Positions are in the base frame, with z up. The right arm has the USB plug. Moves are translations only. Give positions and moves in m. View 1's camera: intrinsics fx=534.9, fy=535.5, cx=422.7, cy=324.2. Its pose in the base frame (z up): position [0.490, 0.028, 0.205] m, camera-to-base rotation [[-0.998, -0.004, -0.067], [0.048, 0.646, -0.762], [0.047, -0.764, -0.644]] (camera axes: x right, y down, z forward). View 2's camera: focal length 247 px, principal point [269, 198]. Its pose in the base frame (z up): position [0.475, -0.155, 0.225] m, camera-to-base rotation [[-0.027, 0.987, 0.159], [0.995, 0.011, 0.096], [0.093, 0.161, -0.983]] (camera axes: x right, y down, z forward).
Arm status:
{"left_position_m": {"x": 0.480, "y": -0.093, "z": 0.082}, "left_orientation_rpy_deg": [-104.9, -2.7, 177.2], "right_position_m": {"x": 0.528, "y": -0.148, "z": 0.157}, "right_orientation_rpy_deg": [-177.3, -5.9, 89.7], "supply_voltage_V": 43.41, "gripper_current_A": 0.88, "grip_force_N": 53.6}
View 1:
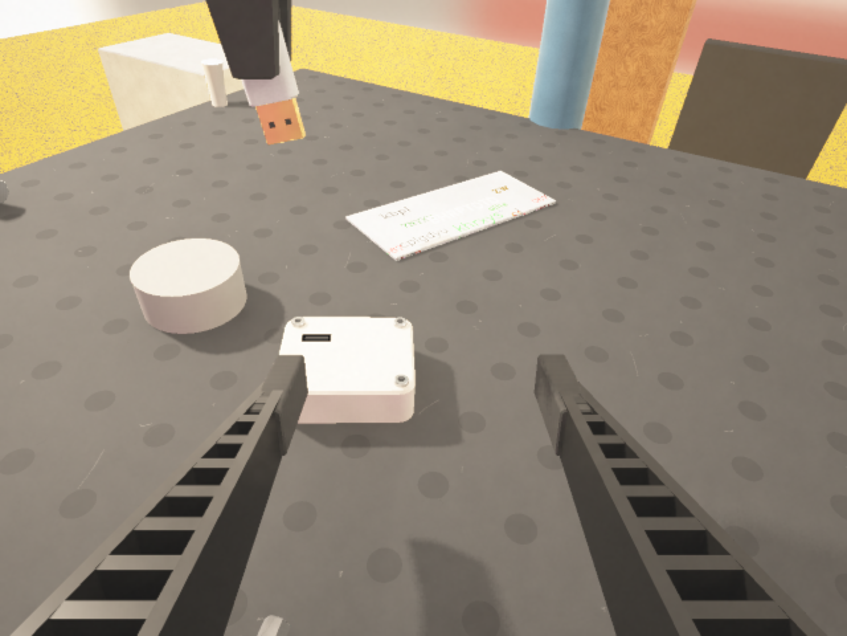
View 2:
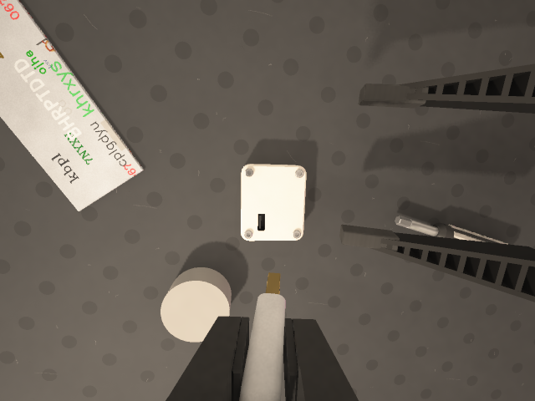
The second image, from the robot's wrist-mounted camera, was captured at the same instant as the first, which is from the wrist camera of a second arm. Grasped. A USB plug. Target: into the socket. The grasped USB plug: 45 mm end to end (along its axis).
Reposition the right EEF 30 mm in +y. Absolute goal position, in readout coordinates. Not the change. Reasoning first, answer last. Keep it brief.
Now at {"x": 0.528, "y": -0.148, "z": 0.157}
Move by {"x": 0.000, "y": 0.030, "z": 0.000}
x: 0.528 + 0.000 = 0.528
y: -0.148 + 0.030 = -0.118
z: 0.157 + 0.000 = 0.157
Answer: {"x": 0.528, "y": -0.118, "z": 0.157}
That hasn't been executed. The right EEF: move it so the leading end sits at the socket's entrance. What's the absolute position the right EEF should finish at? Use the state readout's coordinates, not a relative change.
{"x": 0.525, "y": -0.148, "z": 0.072}
